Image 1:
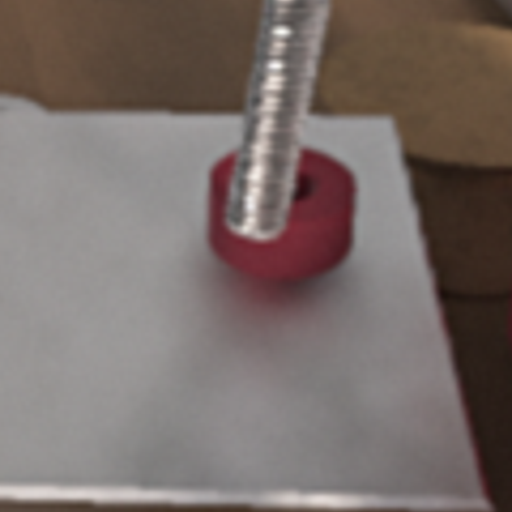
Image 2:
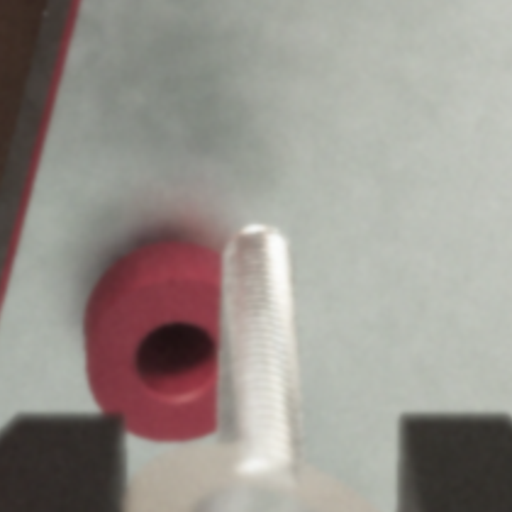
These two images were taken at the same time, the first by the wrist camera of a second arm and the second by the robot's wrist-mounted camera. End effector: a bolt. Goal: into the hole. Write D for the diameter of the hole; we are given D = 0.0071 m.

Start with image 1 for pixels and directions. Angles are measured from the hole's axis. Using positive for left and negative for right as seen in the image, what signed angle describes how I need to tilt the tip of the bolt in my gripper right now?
-7°
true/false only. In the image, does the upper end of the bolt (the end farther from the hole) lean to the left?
false
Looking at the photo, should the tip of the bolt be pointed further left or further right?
It should be pointed further right.
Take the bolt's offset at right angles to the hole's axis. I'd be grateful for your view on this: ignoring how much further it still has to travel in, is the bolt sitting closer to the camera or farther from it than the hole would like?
closer
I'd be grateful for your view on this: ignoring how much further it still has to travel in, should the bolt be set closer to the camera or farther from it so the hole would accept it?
farther
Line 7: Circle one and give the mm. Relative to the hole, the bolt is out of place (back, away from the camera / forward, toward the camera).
Forward, toward the camera, 12.5 mm
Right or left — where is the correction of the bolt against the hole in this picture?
Right
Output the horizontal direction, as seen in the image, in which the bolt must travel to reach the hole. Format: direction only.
right
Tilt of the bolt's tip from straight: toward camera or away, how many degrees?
Toward, 3°
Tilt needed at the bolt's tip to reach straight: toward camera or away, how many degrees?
Away, 3°
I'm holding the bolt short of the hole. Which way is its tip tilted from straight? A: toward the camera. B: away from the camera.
A
